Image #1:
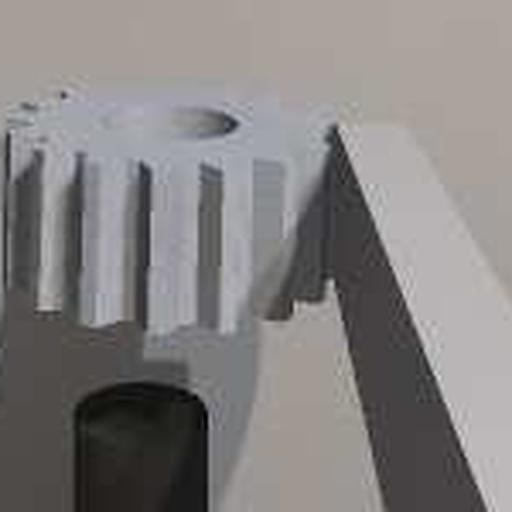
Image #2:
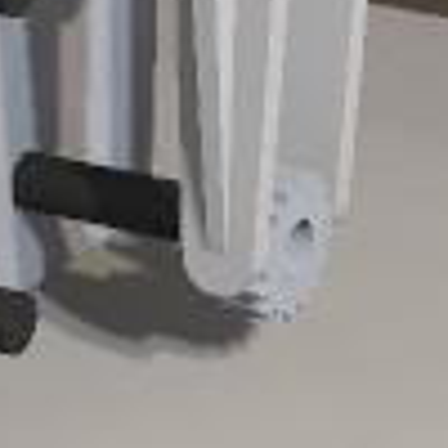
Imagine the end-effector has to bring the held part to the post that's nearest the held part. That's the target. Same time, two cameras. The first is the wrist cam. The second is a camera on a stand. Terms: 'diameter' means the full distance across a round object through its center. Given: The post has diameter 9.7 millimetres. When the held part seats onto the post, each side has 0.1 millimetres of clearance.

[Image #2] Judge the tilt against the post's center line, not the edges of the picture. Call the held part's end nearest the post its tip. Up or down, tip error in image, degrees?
Up 2°
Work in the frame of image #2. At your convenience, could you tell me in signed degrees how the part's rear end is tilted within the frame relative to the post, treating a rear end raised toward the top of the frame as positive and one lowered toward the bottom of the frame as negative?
-2°
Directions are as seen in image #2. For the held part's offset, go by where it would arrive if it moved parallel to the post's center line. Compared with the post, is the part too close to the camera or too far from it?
Too close
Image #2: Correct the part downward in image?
No
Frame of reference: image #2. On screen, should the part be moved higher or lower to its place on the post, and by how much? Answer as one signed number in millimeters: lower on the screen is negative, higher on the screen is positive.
+1.6 mm
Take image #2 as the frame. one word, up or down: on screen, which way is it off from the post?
down
